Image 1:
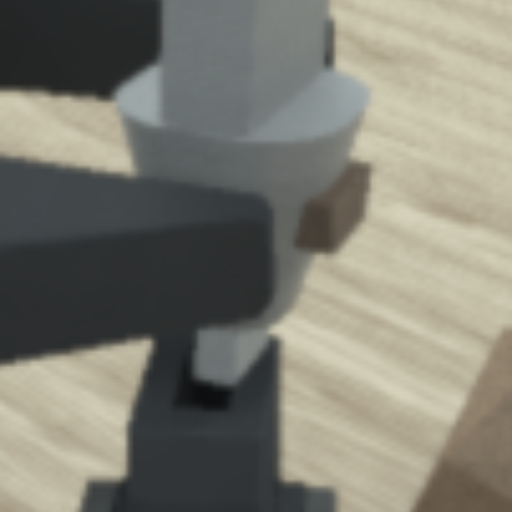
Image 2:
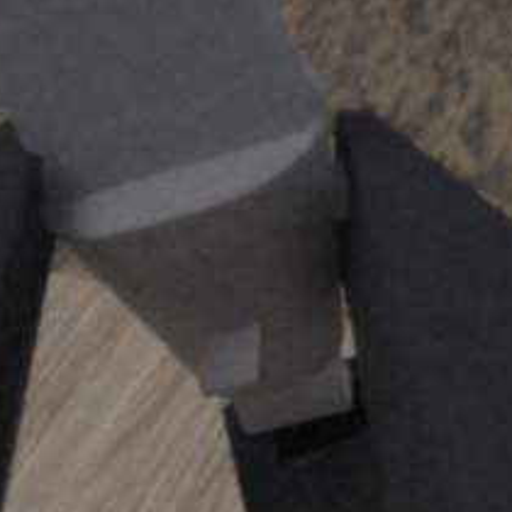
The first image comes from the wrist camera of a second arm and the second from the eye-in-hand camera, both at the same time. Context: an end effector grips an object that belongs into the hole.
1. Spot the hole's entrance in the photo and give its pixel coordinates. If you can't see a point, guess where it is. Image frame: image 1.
(207, 378)

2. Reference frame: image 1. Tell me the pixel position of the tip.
(232, 361)

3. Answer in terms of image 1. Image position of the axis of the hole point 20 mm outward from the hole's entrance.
(204, 139)

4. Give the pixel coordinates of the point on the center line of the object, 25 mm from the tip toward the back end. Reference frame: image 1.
(249, 53)

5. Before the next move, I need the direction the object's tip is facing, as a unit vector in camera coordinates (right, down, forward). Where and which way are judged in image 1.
[-0.10, 0.92, 0.38]

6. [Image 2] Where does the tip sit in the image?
(299, 405)

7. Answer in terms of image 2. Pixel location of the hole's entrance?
(333, 417)

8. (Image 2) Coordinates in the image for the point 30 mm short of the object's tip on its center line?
(135, 33)

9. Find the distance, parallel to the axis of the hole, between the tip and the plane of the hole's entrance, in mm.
0 mm

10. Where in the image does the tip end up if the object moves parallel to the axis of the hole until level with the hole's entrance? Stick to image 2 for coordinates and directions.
(301, 409)

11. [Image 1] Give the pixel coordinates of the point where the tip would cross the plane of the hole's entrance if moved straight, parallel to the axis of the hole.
(232, 366)

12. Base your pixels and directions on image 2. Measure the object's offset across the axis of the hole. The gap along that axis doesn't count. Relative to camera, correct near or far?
Near

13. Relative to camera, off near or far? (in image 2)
Far

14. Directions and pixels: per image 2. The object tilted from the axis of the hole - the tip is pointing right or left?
Right

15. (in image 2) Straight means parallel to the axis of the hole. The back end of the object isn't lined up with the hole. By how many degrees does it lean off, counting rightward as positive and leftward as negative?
-4°

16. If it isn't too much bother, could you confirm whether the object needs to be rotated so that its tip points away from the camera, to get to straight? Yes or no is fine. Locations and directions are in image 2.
Yes

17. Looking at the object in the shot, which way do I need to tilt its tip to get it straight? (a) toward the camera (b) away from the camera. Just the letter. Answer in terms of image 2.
b

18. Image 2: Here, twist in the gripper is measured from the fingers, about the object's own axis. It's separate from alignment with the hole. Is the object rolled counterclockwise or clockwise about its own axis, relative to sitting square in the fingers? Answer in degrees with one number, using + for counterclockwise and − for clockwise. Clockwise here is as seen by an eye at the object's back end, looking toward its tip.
-6

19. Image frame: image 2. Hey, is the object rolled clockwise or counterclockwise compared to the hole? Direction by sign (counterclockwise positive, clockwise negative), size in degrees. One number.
-14

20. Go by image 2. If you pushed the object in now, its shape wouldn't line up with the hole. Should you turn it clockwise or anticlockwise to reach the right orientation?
Turn it anticlockwise.

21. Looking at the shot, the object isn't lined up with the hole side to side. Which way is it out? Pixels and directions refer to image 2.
Left
